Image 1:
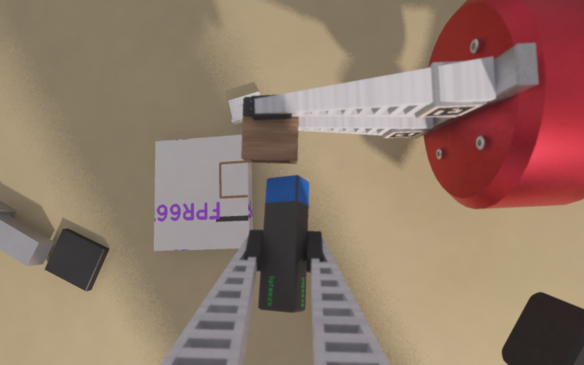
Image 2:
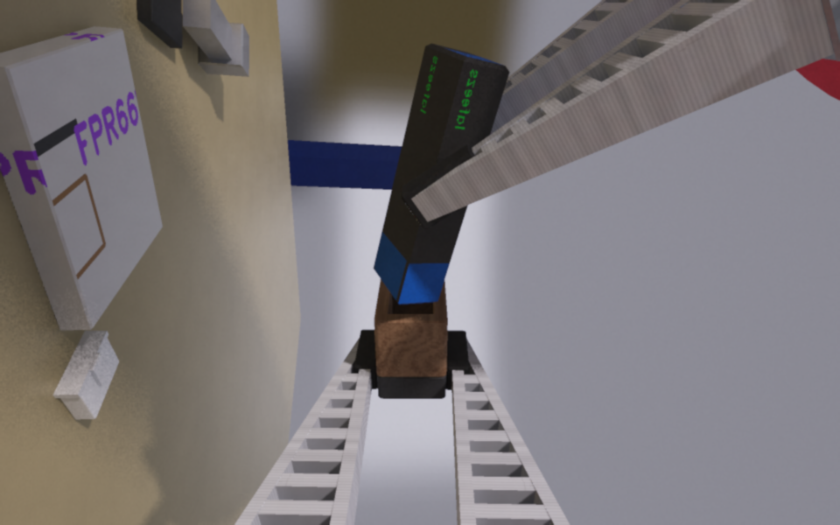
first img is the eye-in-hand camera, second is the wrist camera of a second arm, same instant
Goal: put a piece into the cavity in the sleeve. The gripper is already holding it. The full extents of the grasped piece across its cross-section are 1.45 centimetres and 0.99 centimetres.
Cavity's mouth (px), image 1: [270, 161]
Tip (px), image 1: [288, 179]
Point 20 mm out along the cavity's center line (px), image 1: [269, 211]
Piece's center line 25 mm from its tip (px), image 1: [285, 240]
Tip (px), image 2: [403, 287]
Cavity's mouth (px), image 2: [411, 296]
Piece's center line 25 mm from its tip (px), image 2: [431, 184]
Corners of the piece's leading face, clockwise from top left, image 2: [376, 272], [408, 272], [432, 302], [399, 304]
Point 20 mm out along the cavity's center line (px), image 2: [410, 221]
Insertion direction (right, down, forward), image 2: [0.00, 0.89, 0.47]
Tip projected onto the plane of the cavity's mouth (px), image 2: [404, 312]
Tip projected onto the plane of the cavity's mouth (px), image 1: [288, 162]
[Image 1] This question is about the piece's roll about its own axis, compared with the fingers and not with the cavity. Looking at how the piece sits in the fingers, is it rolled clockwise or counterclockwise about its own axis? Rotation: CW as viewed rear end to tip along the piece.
Counterclockwise
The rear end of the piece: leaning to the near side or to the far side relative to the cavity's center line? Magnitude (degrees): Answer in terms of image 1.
14° to the near side
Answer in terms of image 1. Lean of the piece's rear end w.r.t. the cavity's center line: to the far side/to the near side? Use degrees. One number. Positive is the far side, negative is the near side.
-14
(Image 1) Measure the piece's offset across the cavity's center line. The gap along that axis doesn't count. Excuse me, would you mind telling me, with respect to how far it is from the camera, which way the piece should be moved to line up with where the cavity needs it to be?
Nearer the camera
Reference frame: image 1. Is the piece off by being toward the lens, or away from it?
Away from the lens, 1 mm.
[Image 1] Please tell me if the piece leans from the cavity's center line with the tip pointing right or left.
Right
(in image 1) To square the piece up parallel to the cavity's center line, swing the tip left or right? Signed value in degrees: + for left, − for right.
+2
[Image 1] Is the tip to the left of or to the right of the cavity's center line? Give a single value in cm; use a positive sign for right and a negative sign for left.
+0.7
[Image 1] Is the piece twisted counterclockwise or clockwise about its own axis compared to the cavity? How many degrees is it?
27° counterclockwise
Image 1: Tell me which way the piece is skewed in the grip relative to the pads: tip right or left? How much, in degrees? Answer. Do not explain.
1° right
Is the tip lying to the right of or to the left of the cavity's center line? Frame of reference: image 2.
Left
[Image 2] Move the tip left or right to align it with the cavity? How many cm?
0.2 cm right
